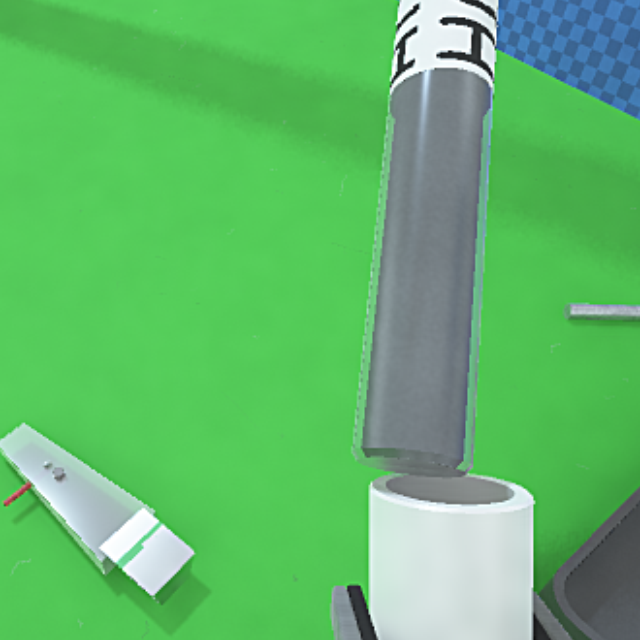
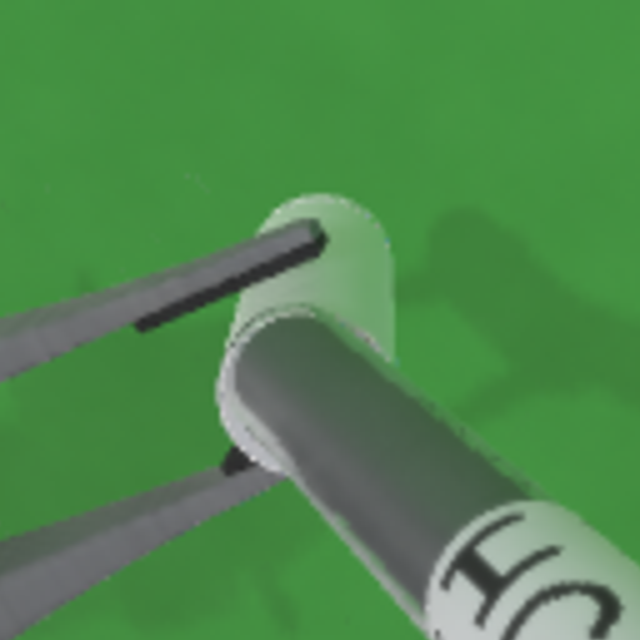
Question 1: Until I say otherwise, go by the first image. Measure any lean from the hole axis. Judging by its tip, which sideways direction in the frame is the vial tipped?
Left
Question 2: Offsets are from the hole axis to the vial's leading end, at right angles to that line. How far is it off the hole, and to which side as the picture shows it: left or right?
4.6 mm to the left
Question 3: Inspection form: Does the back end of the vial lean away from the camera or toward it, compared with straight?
The back end leans 21° away from the camera.
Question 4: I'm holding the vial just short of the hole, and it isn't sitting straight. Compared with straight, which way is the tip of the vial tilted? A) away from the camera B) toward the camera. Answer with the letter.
B
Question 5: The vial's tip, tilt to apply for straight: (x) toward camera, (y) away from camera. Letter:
y
